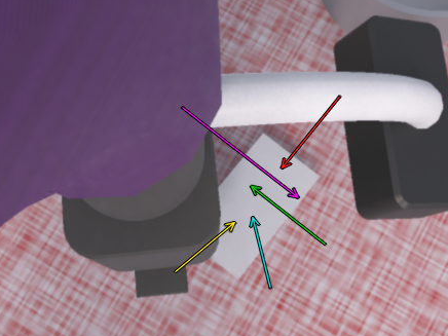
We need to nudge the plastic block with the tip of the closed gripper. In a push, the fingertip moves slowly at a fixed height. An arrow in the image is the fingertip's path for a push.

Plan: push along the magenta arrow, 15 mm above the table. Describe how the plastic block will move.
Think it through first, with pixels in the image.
The push goes from (182, 107) to (297, 197).
In the image, it goes mostly right.
The center of mass is at (250, 207).
The push's line passes above the center of mass.
Pushing right, above the center of mass, turns it clockwise.
Answer: It slides, and turns clockwise by about 55° (seen from above).
